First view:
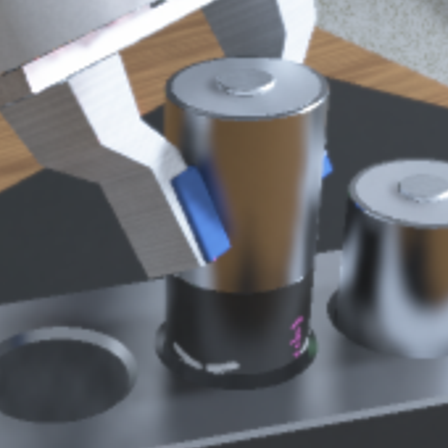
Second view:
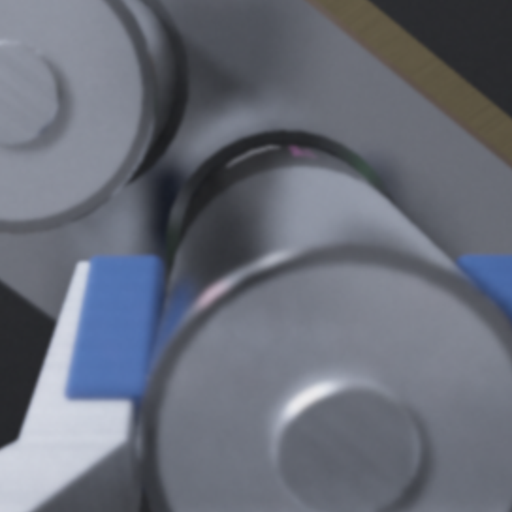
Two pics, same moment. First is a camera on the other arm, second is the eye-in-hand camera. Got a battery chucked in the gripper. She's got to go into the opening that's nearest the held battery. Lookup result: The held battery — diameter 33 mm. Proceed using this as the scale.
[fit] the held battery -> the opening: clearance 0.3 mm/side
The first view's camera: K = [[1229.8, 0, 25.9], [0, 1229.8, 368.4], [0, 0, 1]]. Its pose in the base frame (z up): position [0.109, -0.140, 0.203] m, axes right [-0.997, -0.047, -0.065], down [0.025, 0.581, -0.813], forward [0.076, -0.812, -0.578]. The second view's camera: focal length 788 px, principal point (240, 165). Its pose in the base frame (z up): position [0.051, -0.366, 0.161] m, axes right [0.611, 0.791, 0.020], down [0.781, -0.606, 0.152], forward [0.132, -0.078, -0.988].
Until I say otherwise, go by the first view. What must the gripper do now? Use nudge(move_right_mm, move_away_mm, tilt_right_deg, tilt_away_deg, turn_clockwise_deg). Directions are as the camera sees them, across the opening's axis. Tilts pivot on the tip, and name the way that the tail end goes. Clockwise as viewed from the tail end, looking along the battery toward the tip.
nudge(-0.1, 0.2, 0, 0, 0)
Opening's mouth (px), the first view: (235, 342)
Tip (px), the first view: (235, 334)
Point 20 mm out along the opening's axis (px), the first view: (238, 268)
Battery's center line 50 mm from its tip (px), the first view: (243, 135)
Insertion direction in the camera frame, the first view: [0.06, 0.81, 0.58]
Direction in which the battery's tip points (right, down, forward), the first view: [0.06, 0.81, 0.58]
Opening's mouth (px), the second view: (284, 246)
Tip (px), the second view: (285, 249)
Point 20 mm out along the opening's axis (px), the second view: (295, 284)
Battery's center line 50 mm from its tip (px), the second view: (326, 386)
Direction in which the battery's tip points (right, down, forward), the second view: [-0.02, -0.15, 0.99]
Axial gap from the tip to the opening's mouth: 2 mm
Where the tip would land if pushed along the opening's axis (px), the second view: (284, 245)
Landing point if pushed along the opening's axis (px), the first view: (235, 342)
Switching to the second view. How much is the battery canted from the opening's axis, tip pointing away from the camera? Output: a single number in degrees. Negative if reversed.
0
